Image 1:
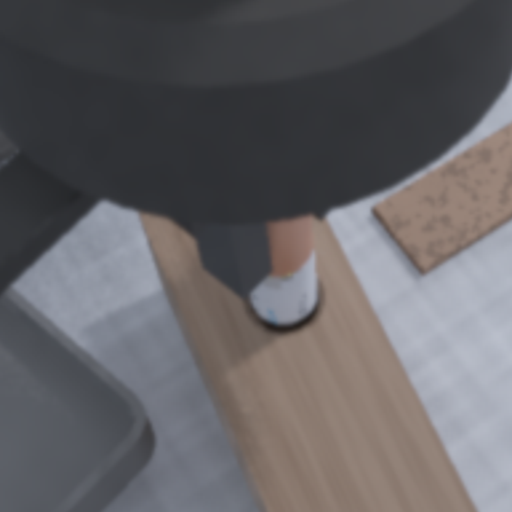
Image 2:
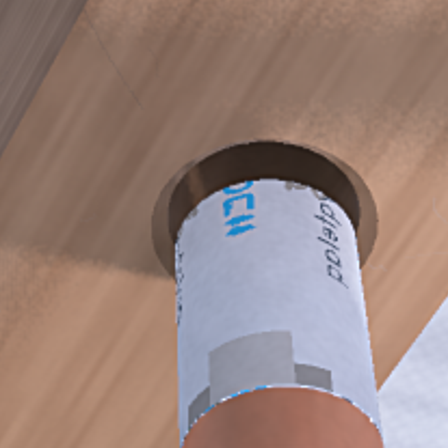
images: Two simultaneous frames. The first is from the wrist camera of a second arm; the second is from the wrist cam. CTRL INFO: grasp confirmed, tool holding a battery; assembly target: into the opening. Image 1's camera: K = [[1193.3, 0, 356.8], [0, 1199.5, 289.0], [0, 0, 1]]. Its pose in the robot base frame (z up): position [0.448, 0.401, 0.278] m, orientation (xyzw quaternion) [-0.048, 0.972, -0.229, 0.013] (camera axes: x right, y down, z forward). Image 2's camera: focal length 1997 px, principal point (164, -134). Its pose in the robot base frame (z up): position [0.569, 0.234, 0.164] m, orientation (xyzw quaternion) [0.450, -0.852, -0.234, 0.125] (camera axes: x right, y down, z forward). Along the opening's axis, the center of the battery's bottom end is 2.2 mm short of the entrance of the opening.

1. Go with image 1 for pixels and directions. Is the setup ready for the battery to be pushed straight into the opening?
Yes. It's lined up and straight, so slide it straight in.
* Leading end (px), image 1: (284, 294)
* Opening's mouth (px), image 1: (284, 298)
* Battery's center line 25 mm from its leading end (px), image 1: (277, 238)
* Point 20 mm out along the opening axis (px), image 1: (278, 255)
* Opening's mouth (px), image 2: (264, 227)
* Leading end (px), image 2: (265, 246)
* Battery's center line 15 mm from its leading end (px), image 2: (276, 385)
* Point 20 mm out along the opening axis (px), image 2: (277, 414)
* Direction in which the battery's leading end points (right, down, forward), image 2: [-0.01, -0.51, 0.86]
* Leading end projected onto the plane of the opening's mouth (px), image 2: (264, 228)
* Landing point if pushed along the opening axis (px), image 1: (284, 298)
